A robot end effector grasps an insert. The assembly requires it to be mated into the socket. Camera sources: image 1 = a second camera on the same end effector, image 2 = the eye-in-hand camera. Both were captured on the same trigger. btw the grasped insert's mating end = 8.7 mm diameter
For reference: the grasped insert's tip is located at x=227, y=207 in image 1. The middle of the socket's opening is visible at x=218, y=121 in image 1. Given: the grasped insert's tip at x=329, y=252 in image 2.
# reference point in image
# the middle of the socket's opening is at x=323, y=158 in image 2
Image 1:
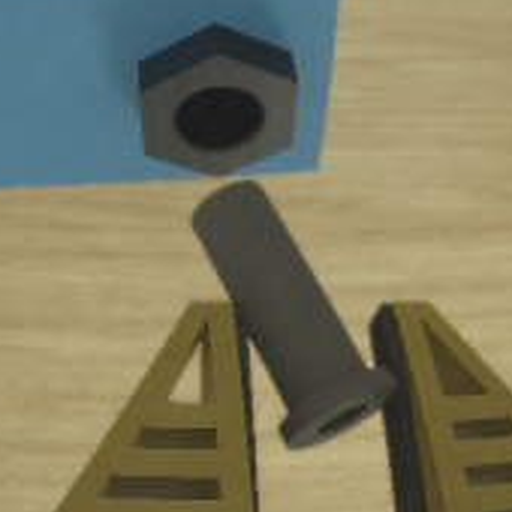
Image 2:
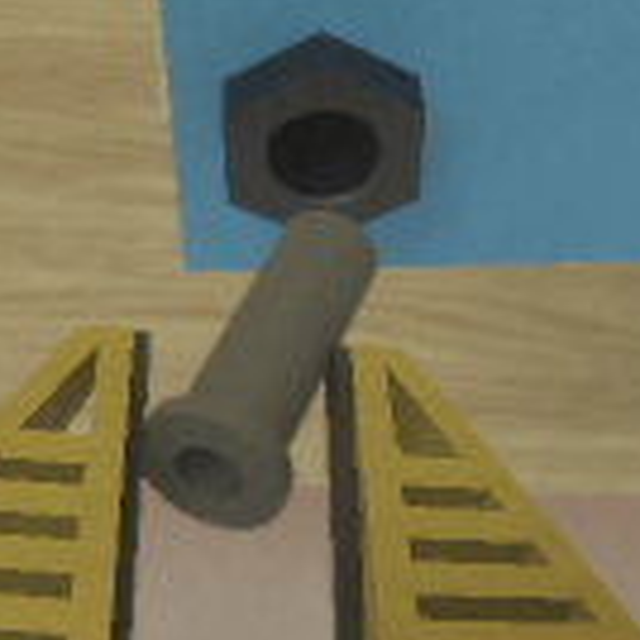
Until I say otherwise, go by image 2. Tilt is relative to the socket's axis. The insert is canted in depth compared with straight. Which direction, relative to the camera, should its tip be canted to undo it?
Toward the camera
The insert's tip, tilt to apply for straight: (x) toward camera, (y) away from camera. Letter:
x
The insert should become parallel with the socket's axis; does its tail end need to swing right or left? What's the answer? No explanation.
Right
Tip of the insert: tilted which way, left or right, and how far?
21.1° to the right
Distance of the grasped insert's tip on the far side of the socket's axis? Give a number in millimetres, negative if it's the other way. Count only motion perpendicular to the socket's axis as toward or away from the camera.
-0.2
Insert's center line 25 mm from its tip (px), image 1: x=336, y=406
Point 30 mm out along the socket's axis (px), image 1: x=238, y=349
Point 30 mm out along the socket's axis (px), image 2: x=338, y=413
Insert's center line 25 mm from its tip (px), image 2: x=215, y=460
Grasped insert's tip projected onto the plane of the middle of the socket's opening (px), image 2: x=324, y=157
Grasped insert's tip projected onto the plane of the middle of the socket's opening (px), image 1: x=218, y=122
